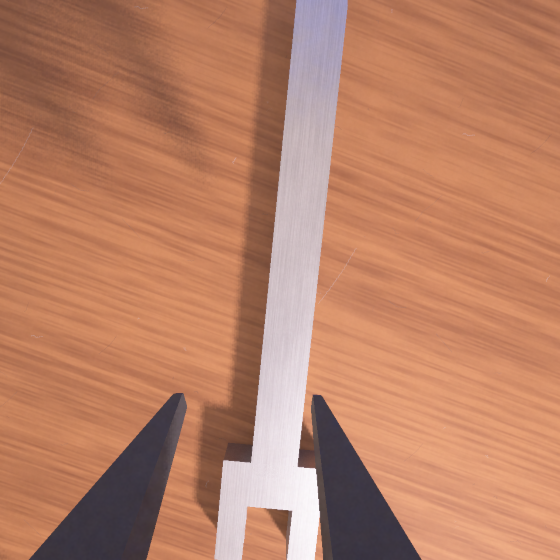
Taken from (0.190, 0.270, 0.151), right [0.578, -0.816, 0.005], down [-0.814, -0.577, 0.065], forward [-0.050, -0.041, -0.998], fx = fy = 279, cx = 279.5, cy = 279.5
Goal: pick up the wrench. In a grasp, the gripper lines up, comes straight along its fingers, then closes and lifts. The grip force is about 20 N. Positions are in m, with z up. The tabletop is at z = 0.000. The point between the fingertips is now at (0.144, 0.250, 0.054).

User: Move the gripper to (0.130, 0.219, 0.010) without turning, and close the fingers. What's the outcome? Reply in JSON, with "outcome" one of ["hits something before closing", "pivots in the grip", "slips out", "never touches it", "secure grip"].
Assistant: {"outcome": "pivots in the grip"}

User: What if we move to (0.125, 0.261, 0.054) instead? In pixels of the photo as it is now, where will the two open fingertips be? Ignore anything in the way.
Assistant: (130, 424) and (256, 425)

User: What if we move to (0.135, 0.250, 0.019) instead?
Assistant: (199, 377) and (292, 379)
